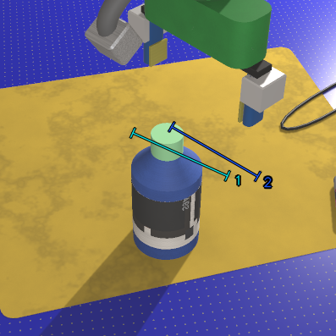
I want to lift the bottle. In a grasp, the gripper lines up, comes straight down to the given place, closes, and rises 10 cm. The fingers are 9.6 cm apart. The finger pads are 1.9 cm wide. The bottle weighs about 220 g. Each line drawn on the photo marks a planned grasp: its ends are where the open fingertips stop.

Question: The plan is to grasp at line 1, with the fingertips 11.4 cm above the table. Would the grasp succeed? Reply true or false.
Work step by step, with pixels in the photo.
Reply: Open fingertips: (132, 132) and (227, 175)
Way in: clear.
The fingers overlap it by 1.3 cm from their tips.
Width at the pads: 2.9 cm
Once gripped, the pads press on it head-on.
Weight: about 220 g
Center of mass: (166, 196), 0.4 cm horizontally from the middle of where it's gripped
The pads can hold that.
Answer: true
